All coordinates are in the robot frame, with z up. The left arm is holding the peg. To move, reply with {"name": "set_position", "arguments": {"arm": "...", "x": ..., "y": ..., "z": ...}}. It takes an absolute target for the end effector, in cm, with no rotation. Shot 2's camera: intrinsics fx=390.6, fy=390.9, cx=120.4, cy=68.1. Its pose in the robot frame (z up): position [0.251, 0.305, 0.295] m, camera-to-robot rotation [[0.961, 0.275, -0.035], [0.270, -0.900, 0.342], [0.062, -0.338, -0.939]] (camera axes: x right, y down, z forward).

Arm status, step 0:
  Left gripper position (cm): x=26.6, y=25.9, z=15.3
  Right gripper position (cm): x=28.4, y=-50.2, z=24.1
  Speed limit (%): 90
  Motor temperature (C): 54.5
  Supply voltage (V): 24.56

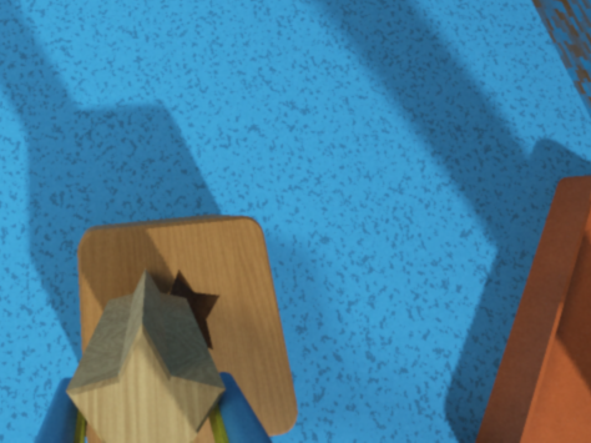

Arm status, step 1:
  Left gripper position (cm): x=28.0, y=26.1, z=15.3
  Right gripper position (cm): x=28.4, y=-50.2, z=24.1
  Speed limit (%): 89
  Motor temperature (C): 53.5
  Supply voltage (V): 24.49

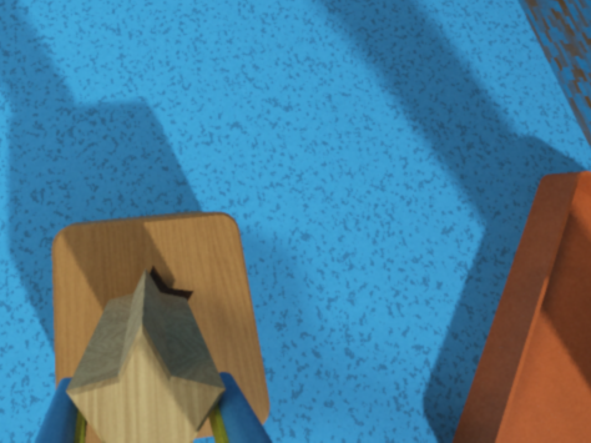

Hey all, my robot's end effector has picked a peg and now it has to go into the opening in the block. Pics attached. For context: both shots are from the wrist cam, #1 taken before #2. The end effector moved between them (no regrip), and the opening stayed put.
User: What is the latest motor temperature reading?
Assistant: 53.5 C

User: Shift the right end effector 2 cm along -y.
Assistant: {"name": "set_position", "arguments": {"arm": "right", "x": 28.4, "y": -52.2, "z": 24.1}}

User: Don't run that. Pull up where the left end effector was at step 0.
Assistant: x=26.6, y=25.9, z=15.3
